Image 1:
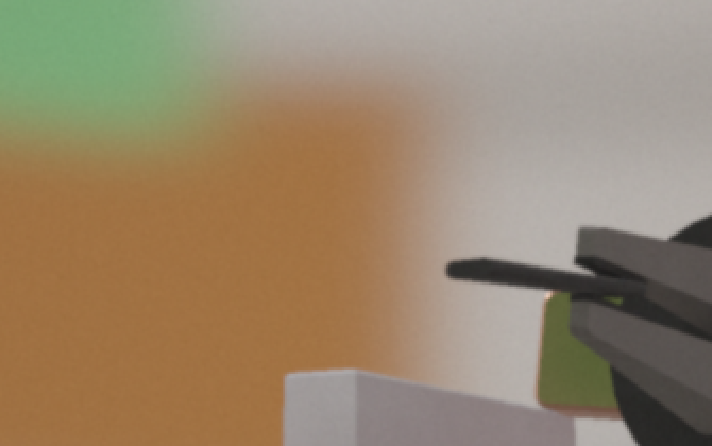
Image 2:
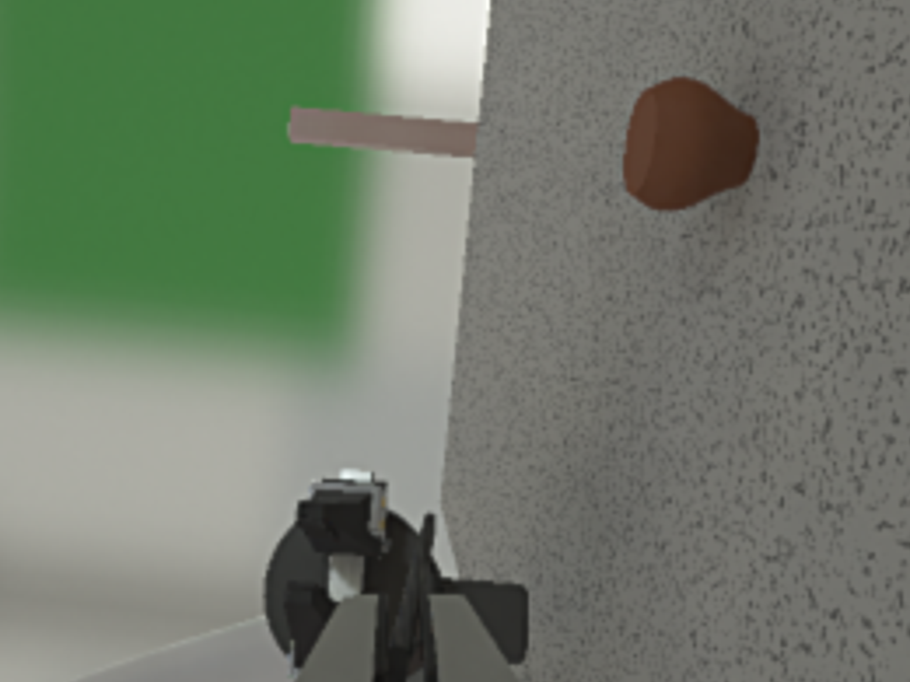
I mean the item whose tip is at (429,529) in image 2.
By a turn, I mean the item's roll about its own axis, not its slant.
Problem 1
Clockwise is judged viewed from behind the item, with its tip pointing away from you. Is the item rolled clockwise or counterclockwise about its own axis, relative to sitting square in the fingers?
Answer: Clockwise
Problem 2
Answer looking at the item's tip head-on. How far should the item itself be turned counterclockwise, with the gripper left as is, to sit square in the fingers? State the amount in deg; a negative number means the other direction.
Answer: -7.4
